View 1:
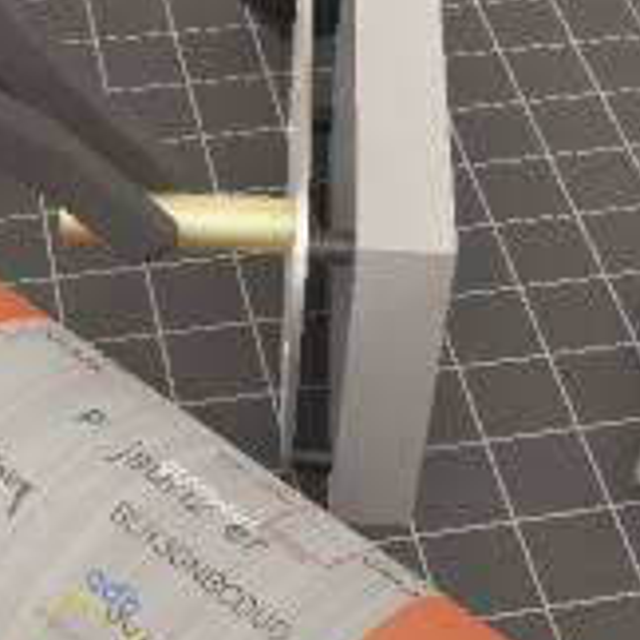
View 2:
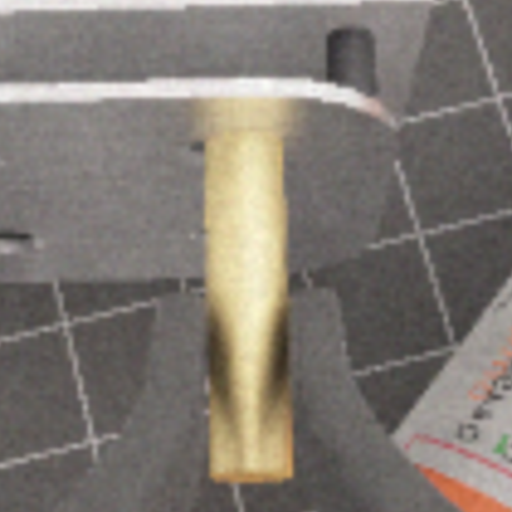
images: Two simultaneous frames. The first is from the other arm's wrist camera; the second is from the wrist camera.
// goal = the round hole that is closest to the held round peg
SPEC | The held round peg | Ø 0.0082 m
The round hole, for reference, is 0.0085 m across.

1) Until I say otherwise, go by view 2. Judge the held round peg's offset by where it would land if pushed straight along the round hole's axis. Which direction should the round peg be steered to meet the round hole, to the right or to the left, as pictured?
It should be steered to the left.
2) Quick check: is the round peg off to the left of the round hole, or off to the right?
It's off to the right.
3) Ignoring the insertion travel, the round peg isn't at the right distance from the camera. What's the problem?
It's too close to the camera.
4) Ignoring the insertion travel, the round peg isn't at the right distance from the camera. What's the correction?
Move it farther from the camera.
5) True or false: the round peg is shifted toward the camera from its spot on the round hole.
True
